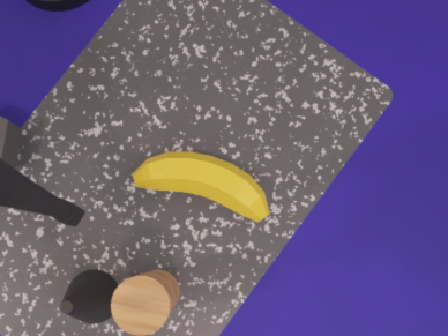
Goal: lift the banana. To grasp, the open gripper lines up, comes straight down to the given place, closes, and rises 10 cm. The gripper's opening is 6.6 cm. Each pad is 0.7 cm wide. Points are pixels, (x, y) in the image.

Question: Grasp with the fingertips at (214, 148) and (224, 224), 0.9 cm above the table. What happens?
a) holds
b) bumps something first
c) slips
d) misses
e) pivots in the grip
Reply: a
